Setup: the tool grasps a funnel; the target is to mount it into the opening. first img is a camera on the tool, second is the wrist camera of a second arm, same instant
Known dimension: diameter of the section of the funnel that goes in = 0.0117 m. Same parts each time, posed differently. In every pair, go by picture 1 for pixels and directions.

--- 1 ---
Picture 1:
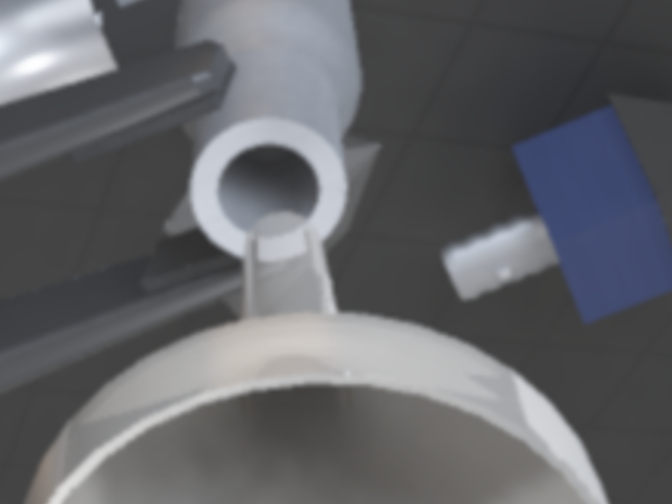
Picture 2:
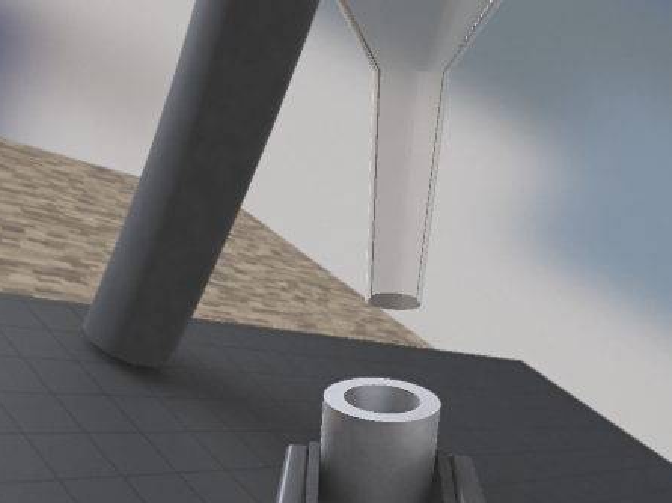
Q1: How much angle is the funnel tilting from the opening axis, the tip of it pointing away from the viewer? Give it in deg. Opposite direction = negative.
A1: +1
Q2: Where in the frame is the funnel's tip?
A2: (282, 247)
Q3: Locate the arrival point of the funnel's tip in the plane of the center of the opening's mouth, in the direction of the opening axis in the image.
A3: (280, 191)

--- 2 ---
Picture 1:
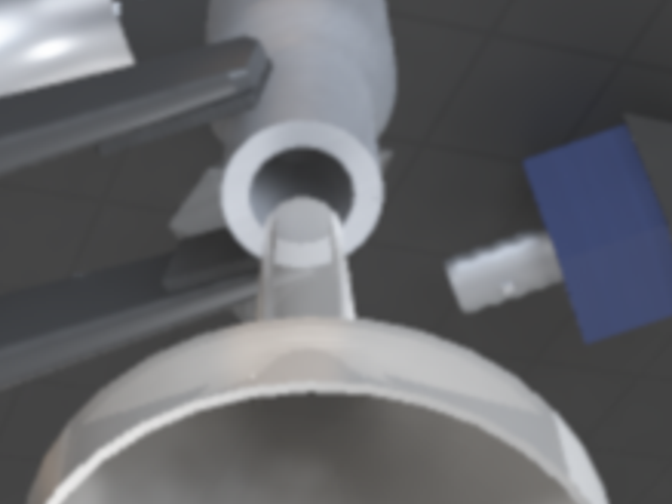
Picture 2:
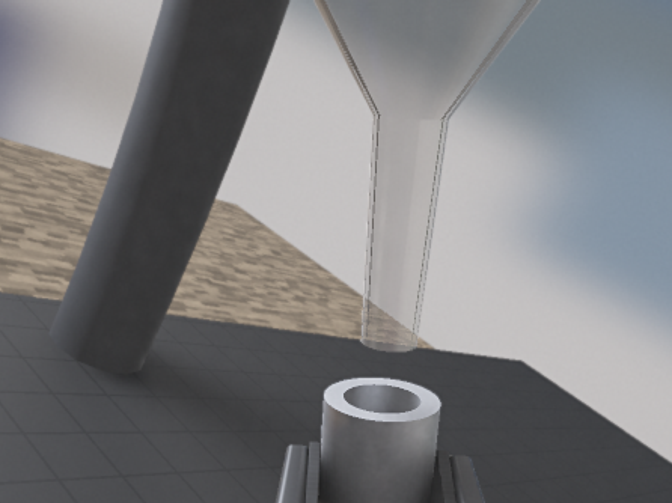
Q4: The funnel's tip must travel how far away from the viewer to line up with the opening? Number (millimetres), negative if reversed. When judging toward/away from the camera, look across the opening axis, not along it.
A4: -0.4
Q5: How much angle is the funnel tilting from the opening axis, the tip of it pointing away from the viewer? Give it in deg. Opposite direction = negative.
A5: -1
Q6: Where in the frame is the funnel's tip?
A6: (302, 233)
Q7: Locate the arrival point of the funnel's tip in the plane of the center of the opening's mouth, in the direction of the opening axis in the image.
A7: (301, 198)

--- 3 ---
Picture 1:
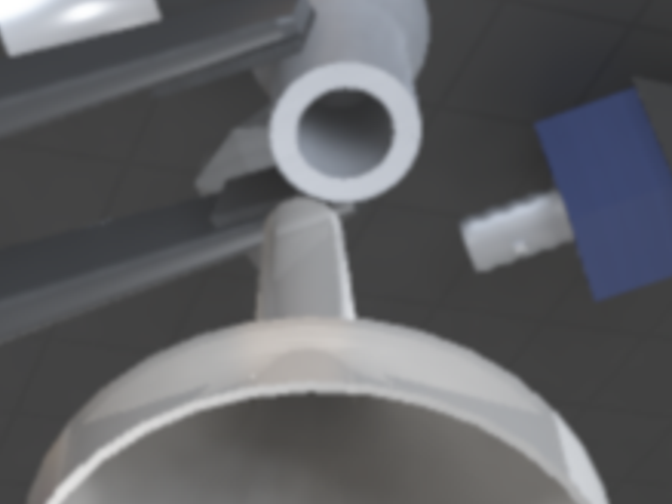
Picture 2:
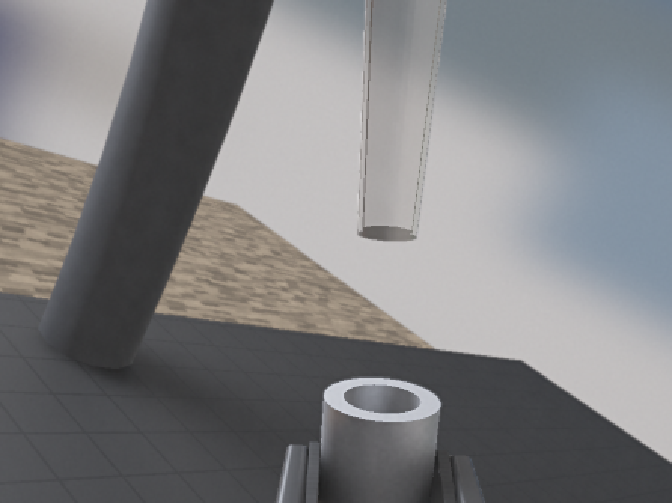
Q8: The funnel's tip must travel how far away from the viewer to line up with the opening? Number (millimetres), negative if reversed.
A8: -0.1
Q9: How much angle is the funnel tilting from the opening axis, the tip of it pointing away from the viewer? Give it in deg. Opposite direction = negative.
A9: 0
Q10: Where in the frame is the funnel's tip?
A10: (302, 233)
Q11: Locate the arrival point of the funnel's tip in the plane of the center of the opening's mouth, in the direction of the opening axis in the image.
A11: (299, 137)
